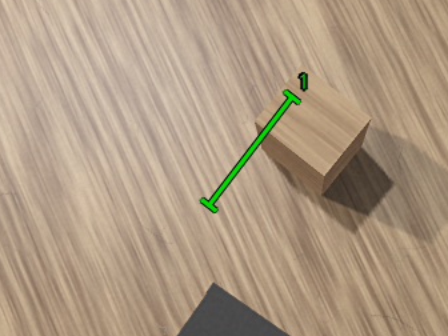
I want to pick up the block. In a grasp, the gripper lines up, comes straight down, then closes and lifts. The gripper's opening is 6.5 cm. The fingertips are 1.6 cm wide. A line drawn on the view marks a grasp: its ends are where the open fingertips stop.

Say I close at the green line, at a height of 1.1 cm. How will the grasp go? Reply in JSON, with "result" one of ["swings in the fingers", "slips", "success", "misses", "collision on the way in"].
{"result": "collision on the way in"}
